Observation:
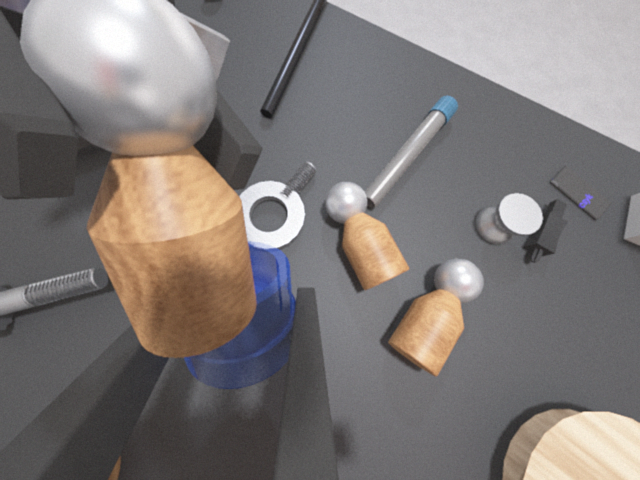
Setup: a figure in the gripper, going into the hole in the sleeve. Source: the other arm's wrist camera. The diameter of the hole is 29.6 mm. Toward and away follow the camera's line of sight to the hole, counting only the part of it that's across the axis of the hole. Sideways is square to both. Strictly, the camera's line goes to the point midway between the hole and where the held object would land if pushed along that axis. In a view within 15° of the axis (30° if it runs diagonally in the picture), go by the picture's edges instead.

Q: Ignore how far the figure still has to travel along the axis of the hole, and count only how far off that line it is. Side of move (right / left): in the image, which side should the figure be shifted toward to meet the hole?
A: Right

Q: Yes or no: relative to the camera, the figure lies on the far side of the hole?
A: No

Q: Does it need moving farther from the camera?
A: Yes.

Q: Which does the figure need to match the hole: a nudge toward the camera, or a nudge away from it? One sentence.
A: It needs a nudge away from the camera.
